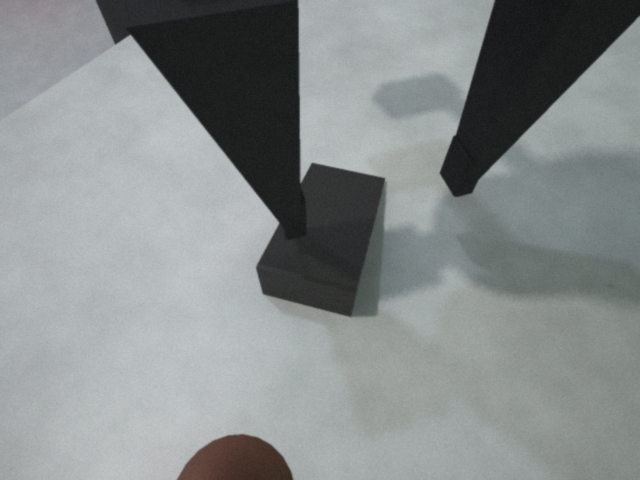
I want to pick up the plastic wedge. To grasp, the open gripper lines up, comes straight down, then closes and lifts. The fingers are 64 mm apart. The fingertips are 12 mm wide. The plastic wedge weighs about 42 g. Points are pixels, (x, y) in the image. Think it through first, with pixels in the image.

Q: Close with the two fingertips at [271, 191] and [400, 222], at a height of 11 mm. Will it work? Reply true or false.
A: Way in: clear.
The fingers overlap it by 3 mm from their tips.
Width at the pads: 40 mm
Once gripped, the pads press on it head-on.
Weight: about 42 g
Center of mass: [323, 241], 17 mm horizontally from the middle of where it's gripped
The pads can hold that.
Answer: true
